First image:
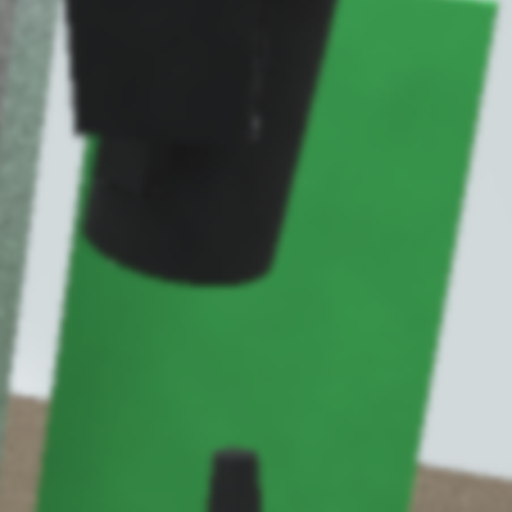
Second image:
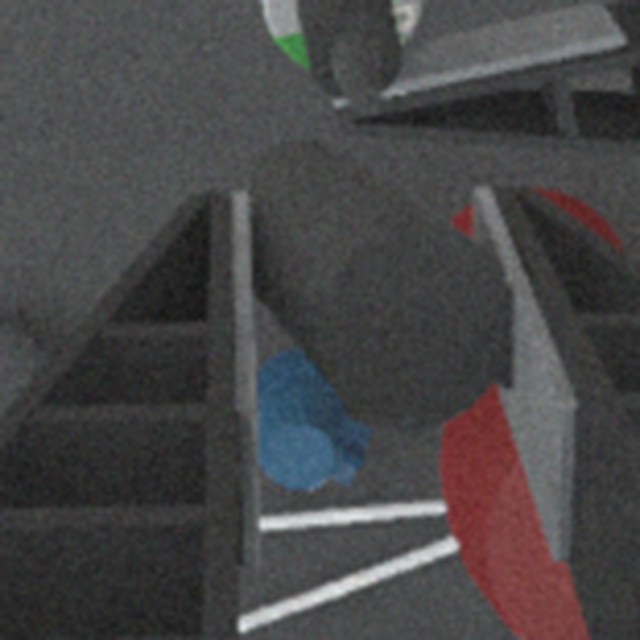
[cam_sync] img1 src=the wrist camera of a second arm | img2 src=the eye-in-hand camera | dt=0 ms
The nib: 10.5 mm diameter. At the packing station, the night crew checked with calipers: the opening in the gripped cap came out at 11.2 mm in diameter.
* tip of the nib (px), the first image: x=235, y=453
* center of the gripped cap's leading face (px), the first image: x=177, y=247
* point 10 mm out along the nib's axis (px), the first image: x=238, y=308
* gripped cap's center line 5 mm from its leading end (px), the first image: x=191, y=182
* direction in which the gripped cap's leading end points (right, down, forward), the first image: [-0.17, 0.88, 0.43]
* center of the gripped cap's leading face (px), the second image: x=300, y=220
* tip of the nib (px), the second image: x=365, y=100
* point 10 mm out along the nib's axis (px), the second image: x=376, y=146
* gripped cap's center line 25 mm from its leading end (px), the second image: x=393, y=304
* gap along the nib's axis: 13.1 mm
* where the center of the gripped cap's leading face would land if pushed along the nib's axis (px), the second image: x=293, y=154
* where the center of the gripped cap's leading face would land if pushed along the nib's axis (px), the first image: x=175, y=427
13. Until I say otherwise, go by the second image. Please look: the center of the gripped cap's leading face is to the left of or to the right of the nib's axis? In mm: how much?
left, 7.5 mm
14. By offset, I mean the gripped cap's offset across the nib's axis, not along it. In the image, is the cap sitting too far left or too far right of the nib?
Left
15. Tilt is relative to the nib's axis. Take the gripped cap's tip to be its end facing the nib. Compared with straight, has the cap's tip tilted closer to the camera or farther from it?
Farther from the camera.
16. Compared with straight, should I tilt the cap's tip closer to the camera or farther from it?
Closer to the camera.
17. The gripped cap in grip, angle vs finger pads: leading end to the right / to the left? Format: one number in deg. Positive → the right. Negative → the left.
-12
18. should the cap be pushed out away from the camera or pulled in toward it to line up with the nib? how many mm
pulled in toward the camera, 4.1 mm
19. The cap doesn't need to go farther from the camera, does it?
No, it doesn't.
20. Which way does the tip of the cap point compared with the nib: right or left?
Left
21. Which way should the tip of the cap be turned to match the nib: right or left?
Right
